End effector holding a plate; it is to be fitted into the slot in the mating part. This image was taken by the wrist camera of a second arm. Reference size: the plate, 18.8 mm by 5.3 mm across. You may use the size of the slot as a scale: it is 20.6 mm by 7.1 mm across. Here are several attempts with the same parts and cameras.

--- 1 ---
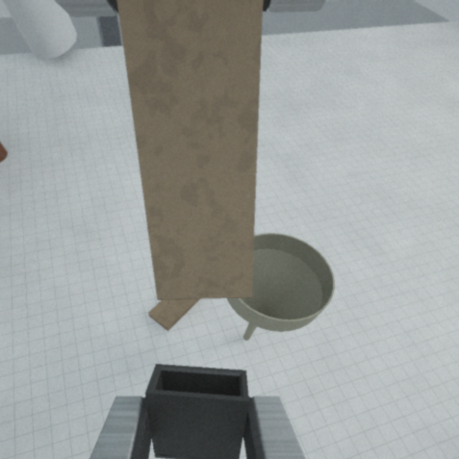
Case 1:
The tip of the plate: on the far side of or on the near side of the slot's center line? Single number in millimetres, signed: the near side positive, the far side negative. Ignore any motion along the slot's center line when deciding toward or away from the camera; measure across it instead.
-2
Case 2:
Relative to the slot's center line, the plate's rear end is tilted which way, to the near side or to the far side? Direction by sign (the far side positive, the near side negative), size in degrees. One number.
7.5
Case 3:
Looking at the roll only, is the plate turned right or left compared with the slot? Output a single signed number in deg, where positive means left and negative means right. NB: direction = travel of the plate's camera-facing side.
0.0
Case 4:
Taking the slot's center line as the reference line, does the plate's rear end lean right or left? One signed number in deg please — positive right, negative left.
-4.0
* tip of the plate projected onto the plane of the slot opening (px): (202, 376)

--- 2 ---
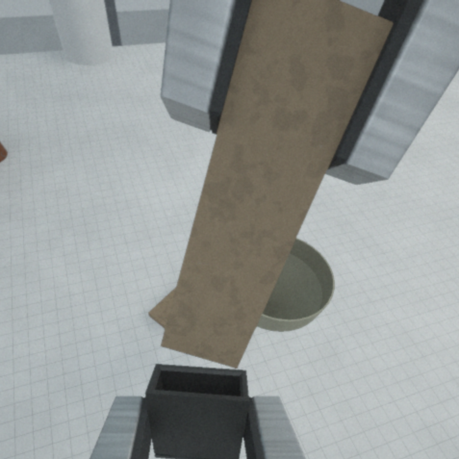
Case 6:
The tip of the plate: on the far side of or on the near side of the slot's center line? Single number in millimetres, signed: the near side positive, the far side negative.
-3
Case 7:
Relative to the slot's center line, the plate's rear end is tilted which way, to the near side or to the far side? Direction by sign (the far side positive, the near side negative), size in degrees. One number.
5.9
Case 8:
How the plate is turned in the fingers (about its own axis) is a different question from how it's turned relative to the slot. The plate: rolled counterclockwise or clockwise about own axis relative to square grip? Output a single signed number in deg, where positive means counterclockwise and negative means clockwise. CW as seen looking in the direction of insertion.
0.0
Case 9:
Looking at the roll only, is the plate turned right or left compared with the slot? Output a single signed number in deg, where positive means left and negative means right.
-0.7
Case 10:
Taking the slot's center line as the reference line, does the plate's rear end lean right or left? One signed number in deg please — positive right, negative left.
16.0
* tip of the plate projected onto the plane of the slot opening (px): (199, 374)

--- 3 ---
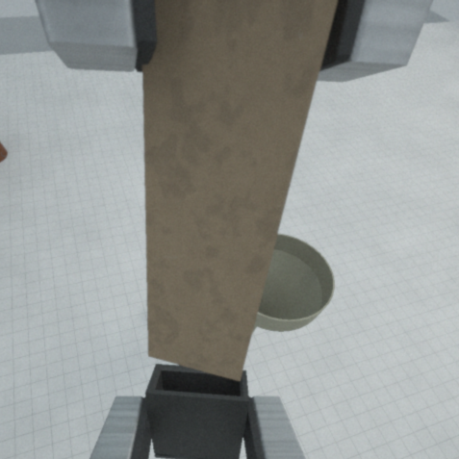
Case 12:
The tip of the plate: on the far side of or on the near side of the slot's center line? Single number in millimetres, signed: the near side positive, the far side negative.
6
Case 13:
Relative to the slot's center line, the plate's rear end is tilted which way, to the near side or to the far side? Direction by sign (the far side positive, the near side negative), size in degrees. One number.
-0.4
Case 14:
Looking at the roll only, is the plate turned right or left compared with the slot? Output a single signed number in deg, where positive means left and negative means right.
10.8
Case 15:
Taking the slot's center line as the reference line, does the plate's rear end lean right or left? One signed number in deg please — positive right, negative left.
4.8
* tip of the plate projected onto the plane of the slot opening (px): (195, 400)

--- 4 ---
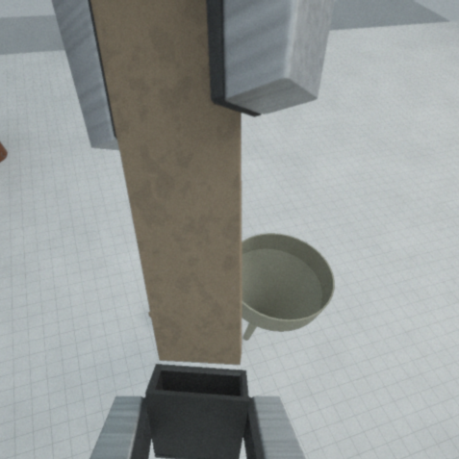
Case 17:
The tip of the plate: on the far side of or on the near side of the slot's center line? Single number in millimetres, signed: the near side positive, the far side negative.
0
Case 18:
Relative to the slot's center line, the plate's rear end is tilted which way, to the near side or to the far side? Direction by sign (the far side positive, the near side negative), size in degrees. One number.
5.0
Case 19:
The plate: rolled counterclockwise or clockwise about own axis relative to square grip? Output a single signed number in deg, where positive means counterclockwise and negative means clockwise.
25.9
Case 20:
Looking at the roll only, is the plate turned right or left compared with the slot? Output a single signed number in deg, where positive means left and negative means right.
6.8
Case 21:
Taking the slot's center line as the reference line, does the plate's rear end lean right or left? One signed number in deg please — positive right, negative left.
-5.5
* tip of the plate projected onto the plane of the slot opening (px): (200, 380)

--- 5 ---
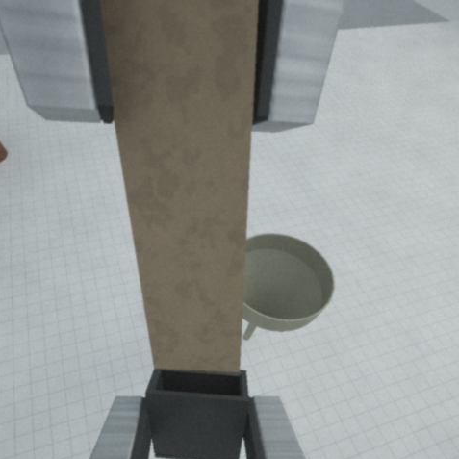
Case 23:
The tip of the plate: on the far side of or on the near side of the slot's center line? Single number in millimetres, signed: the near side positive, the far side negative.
2
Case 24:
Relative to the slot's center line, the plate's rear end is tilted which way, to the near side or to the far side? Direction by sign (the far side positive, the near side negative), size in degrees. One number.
3.6
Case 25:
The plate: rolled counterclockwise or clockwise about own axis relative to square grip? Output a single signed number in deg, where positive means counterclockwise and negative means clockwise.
-23.3
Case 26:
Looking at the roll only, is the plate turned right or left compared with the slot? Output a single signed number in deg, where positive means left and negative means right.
2.1
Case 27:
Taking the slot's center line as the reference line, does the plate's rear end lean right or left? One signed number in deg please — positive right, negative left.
-3.1
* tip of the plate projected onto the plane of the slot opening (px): (197, 387)

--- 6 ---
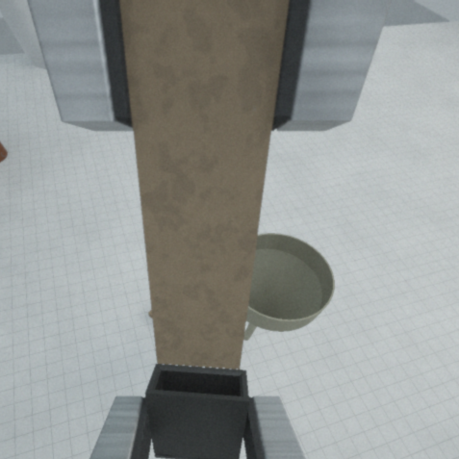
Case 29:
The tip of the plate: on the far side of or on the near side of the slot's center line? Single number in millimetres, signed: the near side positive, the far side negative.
0
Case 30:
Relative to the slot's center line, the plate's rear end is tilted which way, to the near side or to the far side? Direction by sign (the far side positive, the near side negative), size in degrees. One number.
0.0
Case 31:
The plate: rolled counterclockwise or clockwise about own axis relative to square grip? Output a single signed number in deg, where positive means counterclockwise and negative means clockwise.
0.0
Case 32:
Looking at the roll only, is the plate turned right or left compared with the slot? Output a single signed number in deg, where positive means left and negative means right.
0.0
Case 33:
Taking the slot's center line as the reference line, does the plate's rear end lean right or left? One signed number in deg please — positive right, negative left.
0.0
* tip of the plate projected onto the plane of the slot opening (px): (198, 380)

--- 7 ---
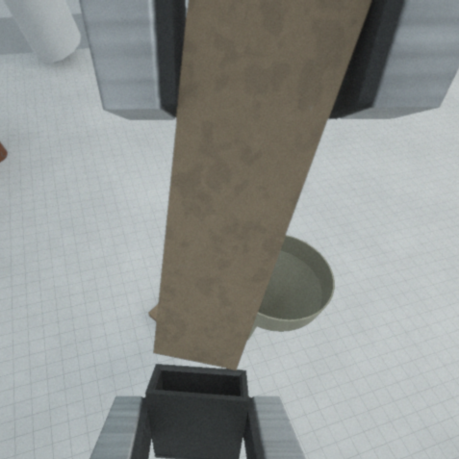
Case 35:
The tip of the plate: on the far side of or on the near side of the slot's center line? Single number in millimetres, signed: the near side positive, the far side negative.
1
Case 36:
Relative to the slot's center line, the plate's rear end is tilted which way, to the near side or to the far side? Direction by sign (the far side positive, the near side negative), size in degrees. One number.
-1.8
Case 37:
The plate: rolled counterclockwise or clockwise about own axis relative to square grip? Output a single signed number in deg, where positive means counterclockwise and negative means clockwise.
-0.1
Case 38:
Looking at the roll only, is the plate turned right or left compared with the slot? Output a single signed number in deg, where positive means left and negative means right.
0.0
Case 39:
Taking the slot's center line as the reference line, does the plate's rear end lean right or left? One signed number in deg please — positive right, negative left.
9.6
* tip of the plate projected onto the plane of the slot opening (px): (195, 382)

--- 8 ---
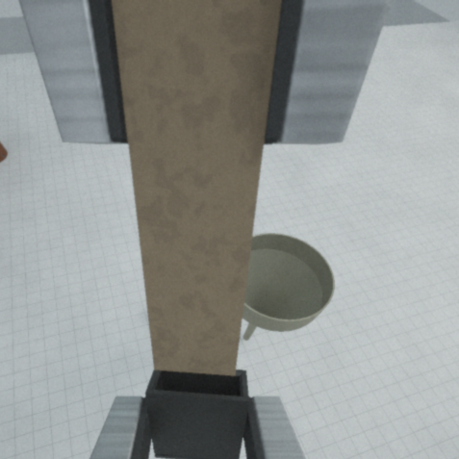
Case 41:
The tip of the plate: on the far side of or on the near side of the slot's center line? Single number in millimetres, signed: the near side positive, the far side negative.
0
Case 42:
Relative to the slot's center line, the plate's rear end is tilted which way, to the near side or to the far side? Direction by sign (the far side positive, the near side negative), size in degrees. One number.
-0.4
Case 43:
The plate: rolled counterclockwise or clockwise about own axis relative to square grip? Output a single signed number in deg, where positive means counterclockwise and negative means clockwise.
4.6
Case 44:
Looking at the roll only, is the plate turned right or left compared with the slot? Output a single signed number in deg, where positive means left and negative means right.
0.0
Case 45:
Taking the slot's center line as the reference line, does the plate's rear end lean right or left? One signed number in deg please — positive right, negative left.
0.0
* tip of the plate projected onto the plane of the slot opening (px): (195, 380)
